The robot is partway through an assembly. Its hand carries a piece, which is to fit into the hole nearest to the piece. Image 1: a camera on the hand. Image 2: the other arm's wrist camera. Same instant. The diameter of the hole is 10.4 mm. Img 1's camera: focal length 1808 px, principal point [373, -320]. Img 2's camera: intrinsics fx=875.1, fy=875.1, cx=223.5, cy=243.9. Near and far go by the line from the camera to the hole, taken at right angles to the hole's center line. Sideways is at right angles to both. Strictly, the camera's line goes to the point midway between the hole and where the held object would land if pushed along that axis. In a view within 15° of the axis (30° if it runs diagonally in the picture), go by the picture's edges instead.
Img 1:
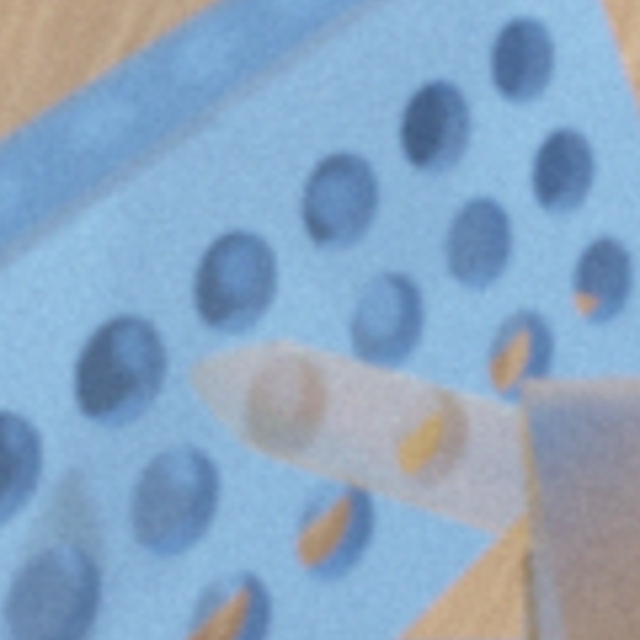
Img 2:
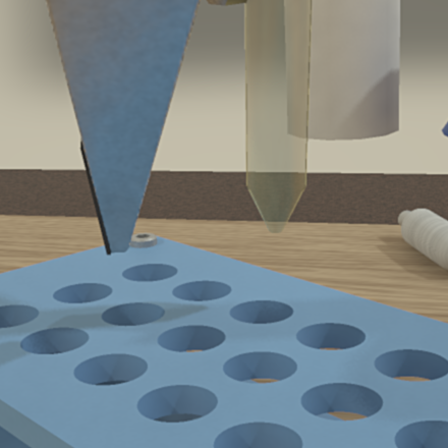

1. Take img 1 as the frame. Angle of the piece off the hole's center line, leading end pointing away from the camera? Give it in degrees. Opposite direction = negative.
-14
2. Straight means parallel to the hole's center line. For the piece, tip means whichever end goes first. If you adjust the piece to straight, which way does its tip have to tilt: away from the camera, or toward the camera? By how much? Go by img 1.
Away from the camera, 14 degrees
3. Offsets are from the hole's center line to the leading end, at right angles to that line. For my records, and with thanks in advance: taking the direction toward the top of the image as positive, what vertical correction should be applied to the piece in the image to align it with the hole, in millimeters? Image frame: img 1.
-2 mm
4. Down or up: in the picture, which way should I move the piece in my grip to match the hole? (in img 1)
down
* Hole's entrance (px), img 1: [120, 371]
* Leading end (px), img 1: [197, 373]
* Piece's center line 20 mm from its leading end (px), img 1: [374, 428]
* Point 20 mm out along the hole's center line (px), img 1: [239, 422]
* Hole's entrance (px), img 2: [261, 311]
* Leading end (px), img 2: [275, 229]
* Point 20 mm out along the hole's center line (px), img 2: [258, 191]
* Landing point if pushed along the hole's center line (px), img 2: [277, 308]
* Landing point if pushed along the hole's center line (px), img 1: [120, 341]
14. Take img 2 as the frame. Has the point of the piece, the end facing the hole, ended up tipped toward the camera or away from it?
Away from it
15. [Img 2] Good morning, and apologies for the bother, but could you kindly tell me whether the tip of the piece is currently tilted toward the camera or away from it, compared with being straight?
Away
